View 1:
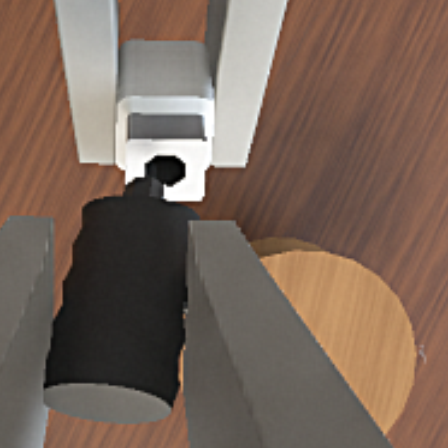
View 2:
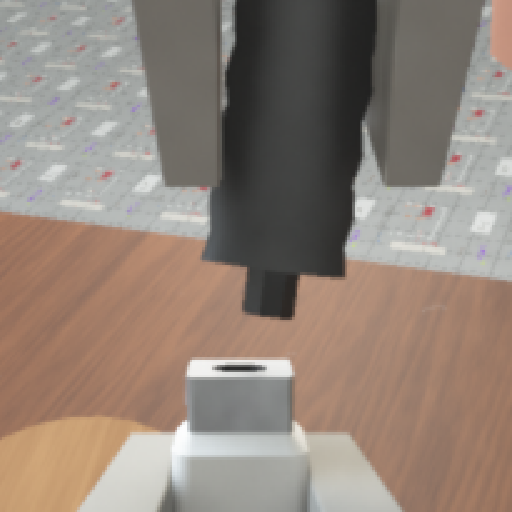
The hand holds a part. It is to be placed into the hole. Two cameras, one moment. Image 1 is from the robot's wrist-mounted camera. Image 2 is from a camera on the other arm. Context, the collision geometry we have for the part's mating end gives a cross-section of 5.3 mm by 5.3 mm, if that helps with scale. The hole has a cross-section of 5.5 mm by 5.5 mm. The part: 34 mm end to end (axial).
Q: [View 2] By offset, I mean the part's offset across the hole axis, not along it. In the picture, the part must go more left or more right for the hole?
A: More left
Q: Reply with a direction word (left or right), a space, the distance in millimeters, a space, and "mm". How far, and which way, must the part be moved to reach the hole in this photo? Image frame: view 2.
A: left 2.9 mm
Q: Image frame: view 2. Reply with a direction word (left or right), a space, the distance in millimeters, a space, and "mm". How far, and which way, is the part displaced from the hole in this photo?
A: right 2.9 mm
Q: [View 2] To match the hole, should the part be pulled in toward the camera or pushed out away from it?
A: Pushed out
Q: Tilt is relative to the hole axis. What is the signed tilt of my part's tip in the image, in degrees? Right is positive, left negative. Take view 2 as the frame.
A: -7.7°
